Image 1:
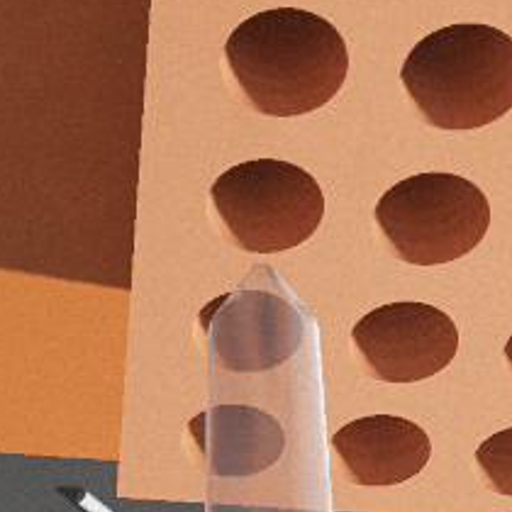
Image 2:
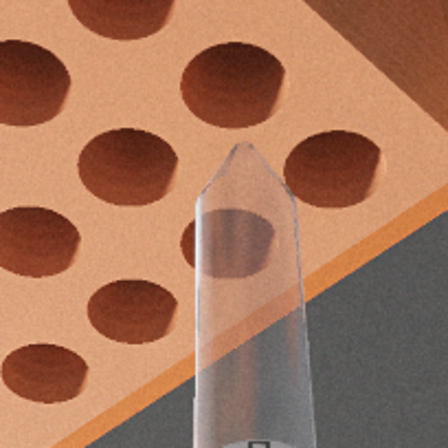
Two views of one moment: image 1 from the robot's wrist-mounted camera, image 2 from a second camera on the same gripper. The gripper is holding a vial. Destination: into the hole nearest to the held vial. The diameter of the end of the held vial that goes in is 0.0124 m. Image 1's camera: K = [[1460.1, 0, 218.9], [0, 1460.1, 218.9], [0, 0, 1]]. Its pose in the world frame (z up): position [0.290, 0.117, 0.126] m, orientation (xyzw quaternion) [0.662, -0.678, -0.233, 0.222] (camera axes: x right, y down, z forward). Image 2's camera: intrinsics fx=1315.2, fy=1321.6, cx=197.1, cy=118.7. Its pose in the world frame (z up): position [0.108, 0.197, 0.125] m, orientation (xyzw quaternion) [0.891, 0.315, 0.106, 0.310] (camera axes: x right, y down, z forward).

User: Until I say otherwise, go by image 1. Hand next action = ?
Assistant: It's lined up and straight, so slide it straight in.

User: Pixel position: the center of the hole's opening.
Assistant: (265, 207)

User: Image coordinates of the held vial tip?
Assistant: (261, 272)

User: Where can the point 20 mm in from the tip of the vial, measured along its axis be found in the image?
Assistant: (264, 391)

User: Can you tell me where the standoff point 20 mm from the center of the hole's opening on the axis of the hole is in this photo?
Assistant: (268, 312)

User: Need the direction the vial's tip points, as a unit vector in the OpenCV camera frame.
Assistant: [0.00, -0.60, 0.80]

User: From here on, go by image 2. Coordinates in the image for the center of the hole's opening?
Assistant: (234, 86)

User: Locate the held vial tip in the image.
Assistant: (244, 150)

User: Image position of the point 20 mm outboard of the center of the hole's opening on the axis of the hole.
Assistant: (236, 182)

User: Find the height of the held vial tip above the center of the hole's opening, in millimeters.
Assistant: 13.9

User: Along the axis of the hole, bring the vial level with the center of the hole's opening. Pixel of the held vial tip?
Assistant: (241, 86)

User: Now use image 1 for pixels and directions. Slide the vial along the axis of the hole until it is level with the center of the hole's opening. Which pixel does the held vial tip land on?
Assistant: (259, 202)
